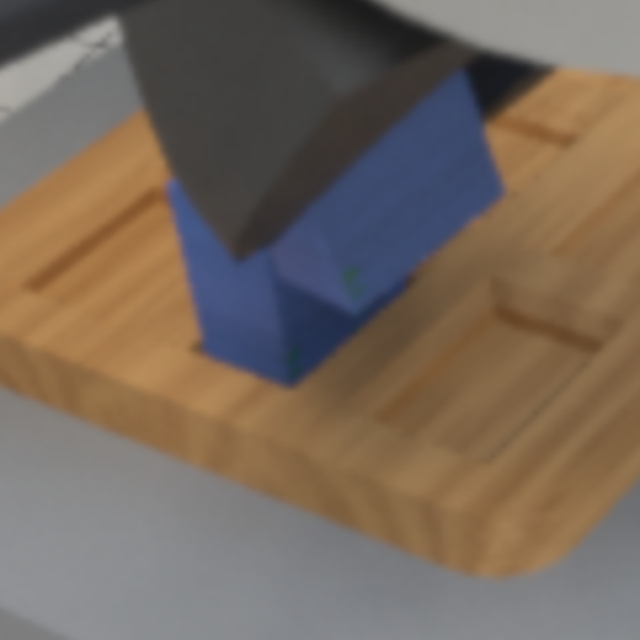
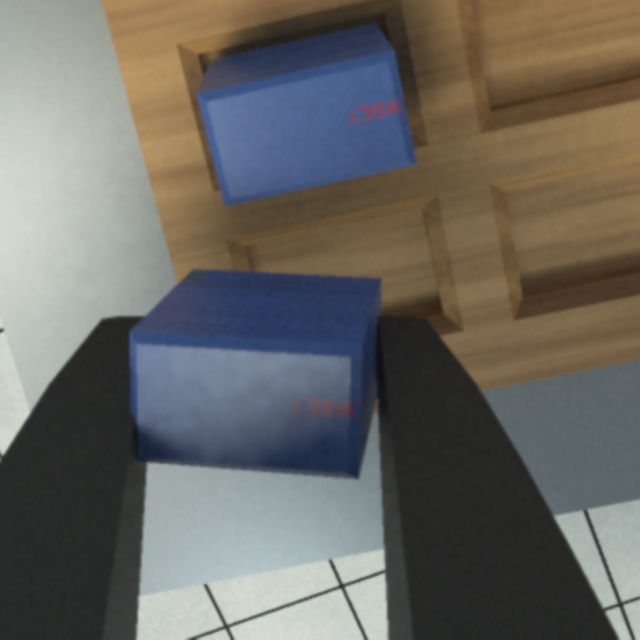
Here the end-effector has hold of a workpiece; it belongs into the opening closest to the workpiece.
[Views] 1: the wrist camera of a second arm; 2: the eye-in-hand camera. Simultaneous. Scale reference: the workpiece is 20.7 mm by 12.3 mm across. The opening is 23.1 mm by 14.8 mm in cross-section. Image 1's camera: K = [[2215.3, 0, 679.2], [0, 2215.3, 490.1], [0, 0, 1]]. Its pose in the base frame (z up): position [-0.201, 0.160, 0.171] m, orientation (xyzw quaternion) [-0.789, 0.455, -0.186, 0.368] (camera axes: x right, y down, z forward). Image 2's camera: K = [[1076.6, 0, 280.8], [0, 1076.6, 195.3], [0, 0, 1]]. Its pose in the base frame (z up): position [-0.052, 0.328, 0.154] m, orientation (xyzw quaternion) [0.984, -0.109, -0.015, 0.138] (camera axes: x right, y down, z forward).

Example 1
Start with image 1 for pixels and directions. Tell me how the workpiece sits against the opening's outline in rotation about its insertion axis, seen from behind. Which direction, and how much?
Clockwise, 13 degrees

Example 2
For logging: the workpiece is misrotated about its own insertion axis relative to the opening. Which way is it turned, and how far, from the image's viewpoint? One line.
clockwise 13 degrees

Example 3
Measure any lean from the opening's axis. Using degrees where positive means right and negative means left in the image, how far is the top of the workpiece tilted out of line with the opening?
-11°

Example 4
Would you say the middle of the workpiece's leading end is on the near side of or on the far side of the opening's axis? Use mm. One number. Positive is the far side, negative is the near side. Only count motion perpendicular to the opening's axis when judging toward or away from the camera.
-2.6

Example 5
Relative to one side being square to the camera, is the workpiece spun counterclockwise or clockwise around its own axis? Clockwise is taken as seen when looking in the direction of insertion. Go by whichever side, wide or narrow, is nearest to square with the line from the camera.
Counterclockwise

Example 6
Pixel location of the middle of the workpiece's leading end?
(395, 240)

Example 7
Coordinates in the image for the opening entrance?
(487, 364)

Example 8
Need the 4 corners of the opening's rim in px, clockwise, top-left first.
(366, 404), (492, 289), (604, 326), (482, 447)

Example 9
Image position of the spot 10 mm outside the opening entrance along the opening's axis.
(478, 289)

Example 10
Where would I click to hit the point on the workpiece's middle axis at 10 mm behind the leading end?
(363, 160)

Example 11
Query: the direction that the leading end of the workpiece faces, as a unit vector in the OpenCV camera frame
[0.22, 0.70, 0.68]

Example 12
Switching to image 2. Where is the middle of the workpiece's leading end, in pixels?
(286, 326)

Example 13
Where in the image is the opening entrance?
(346, 285)

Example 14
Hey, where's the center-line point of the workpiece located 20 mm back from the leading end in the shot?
(251, 389)

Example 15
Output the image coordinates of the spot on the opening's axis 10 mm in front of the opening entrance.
(351, 315)

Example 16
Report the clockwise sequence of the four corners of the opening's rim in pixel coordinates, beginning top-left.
(244, 250), (424, 212), (446, 320), (270, 356)

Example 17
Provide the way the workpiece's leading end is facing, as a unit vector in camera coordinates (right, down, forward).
[0.17, -0.18, 0.97]

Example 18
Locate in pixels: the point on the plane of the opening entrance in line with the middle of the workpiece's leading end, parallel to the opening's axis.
(286, 267)

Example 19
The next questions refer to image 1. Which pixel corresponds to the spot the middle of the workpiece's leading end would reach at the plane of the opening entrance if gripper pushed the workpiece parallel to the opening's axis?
(418, 389)
